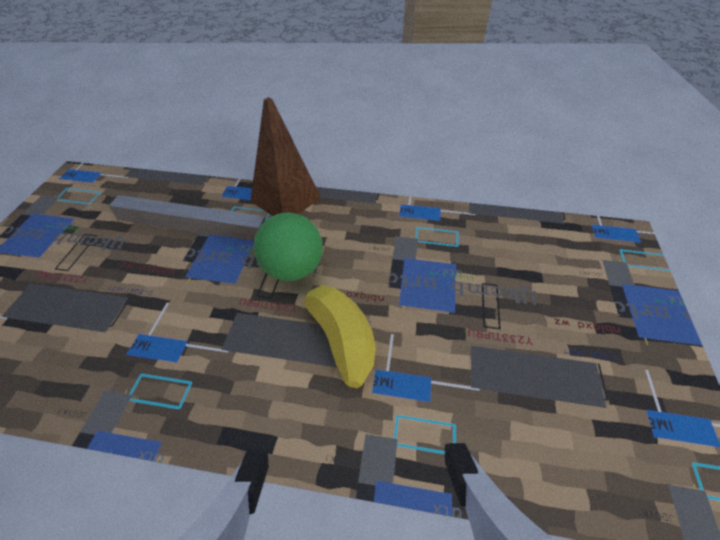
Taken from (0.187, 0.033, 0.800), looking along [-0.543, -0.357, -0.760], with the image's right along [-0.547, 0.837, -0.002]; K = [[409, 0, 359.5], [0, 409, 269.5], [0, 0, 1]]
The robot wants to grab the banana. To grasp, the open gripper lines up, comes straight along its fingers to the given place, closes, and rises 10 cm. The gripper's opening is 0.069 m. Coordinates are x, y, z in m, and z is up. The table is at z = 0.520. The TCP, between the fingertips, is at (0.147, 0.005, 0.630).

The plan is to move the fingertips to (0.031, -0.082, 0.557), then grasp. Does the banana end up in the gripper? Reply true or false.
false

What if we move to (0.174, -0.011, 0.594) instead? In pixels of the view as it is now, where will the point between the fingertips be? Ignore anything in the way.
(293, 514)

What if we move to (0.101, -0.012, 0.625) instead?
(380, 354)
